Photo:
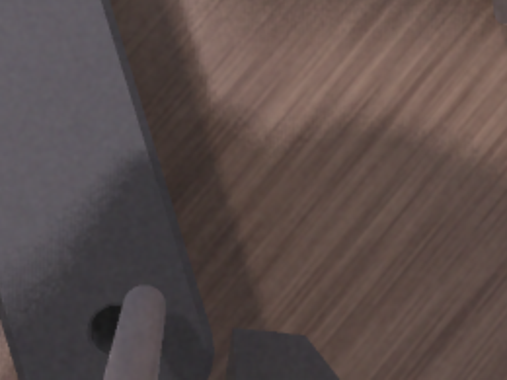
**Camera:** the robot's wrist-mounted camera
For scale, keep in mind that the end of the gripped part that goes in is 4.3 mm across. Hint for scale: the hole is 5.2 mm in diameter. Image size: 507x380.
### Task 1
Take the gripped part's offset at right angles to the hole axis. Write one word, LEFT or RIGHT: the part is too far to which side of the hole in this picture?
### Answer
RIGHT
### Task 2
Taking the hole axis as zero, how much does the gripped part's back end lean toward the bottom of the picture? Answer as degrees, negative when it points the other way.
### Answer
-0.6
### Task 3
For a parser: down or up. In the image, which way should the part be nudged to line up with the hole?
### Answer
down
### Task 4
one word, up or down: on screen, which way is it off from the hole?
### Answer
up
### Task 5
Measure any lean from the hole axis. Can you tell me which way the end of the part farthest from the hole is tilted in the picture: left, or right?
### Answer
Left
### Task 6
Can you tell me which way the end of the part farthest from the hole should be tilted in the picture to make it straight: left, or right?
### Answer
Right
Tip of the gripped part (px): (144, 306)
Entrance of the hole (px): (115, 331)
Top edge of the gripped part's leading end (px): (144, 285)
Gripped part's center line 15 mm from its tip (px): (136, 349)
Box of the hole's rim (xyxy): [90, 306, 139, 356]
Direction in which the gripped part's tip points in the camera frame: [0.00, 0.06, 1.00]
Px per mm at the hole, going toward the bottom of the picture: 9.6
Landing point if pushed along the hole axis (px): (141, 289)
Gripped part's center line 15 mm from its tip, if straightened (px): (151, 351)
